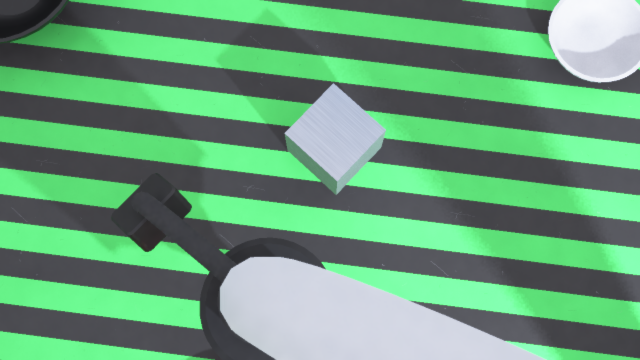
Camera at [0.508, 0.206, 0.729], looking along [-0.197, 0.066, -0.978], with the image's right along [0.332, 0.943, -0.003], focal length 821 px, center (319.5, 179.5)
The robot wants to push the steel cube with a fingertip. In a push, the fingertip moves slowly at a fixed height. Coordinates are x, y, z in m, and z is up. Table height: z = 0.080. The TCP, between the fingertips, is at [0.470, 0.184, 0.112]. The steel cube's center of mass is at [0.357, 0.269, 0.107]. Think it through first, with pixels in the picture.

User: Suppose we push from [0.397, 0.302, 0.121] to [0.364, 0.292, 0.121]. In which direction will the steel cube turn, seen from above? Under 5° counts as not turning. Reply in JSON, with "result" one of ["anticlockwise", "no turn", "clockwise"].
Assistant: Center of mass: [334, 140]
Path: [393, 169] to [365, 134]
Looking along the push, its line passes 0.019 m right of the center of mass.
Pushing on the right turns it counterclockwise.
Answer: {"result": "anticlockwise"}
